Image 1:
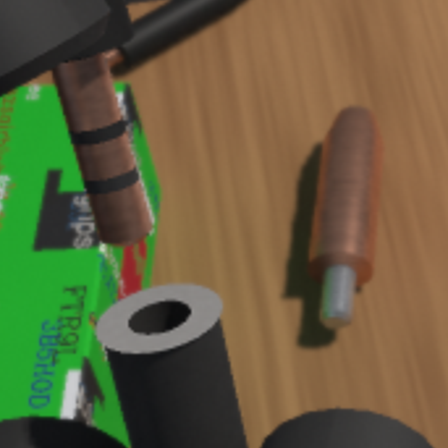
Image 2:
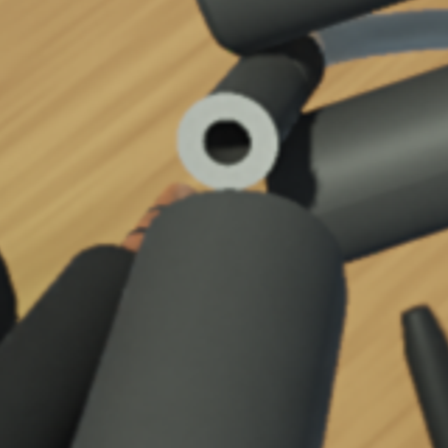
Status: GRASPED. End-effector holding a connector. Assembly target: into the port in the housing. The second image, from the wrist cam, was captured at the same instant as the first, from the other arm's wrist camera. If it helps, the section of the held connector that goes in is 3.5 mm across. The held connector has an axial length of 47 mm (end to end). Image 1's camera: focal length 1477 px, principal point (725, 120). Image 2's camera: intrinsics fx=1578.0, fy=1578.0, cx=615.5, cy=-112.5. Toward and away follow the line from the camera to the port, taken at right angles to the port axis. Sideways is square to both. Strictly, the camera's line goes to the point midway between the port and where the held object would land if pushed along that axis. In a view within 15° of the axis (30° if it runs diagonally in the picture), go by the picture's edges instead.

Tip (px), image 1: (128, 240)
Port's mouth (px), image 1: (159, 317)
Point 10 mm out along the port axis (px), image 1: (129, 190)
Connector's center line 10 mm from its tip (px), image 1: (89, 104)
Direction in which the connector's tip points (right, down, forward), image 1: [0.12, 0.94, 0.33]
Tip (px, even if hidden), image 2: (183, 199)
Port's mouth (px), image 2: (227, 142)
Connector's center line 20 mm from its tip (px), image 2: (79, 338)
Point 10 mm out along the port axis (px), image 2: (196, 183)
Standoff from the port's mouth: 4.1 mm
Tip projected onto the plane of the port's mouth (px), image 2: (196, 182)
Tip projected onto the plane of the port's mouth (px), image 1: (140, 289)
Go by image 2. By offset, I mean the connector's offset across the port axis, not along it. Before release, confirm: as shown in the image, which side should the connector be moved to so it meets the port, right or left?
Right
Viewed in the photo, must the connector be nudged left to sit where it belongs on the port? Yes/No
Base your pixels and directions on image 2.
No
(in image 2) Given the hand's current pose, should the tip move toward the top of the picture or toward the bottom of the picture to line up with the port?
Up
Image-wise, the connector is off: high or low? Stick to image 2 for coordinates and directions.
Low
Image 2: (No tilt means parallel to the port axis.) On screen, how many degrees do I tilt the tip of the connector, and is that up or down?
8°, down
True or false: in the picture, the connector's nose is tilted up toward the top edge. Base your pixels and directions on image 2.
True
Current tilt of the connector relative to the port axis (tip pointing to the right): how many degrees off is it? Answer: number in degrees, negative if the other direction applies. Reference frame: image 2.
6
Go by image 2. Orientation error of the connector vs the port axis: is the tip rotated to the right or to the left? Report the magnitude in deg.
Right, 6°
